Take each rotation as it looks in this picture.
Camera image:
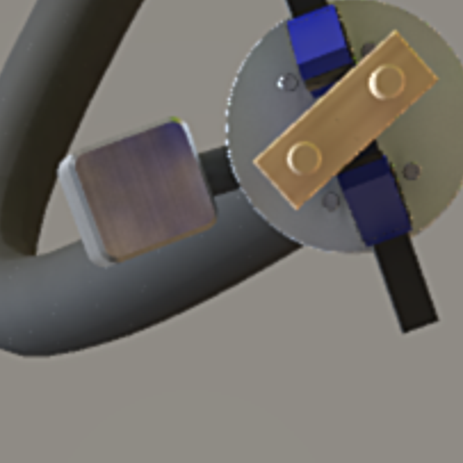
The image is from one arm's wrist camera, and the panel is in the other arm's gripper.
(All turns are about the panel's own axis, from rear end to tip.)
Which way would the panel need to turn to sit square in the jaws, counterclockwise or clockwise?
Clockwise
